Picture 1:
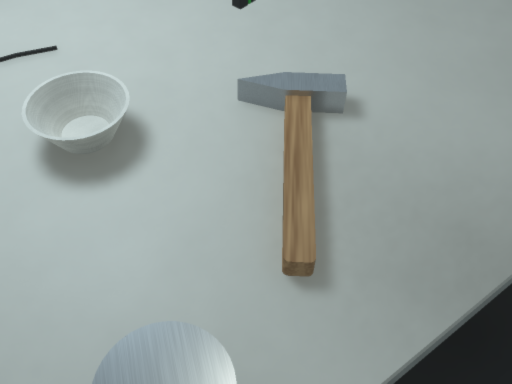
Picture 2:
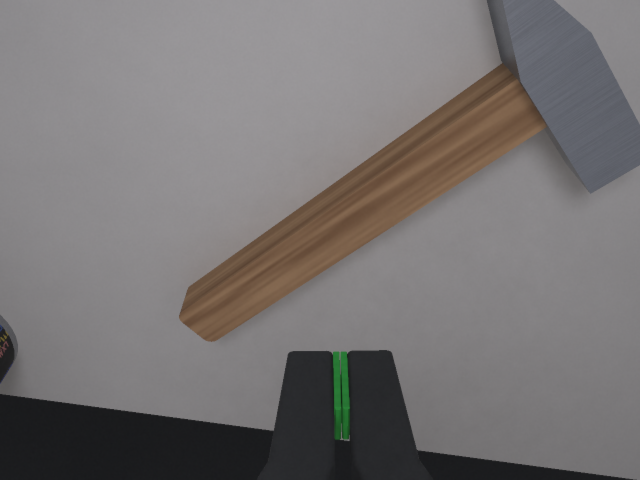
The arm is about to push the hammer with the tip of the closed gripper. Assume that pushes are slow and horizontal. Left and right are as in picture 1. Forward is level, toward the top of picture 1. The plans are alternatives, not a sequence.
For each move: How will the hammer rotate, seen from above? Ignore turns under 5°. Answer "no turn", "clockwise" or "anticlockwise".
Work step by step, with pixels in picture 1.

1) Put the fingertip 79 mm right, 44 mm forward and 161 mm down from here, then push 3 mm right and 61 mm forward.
Center of mass: (300, 100)
Path: (321, 120) to (319, 83)
Looking along the push, its line passes 22 mm right of the center of mass.
Pushing on the right turns it counterclockwise.
Answer: anticlockwise

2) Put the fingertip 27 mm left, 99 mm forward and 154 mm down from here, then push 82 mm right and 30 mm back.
Center of mass: (300, 100)
Path: (222, 81) to (297, 100)
Looking along the push, its line passes 1 mm left of the center of mass.
The fingertip meets that side 56° from head-on, so it slides along it, and the force ends up right of the center of mass.
That turns it counterclockwise.
Answer: anticlockwise

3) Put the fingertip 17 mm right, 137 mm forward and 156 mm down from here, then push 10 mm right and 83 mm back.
Center of mass: (300, 100)
Path: (262, 62) to (272, 110)
Looking along the push, its line passes 31 mm right of the center of mass.
Pushing on the right turns it counterclockwise.
Answer: anticlockwise

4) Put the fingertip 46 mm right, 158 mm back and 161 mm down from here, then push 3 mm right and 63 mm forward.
Center of mass: (300, 100)
Path: (301, 292) to (300, 227)
Looking along the push, its line passes 1 mm left of the center of mass.
That leaves almost no lever to turn it.
Answer: no turn

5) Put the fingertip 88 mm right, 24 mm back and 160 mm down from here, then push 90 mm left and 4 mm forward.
Center of mass: (300, 100)
Path: (337, 168) to (244, 165)
Looking along the push, its line passes 90 mm left of the center of mass.
Pushing on the left turns it clockwise.
Answer: clockwise

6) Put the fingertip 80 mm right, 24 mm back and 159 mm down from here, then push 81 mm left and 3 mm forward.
Center of mass: (300, 100)
Path: (328, 167) to (244, 165)
Looking along the push, its line passes 90 mm left of the center of mass.
Pushing on the left turns it clockwise.
Answer: clockwise
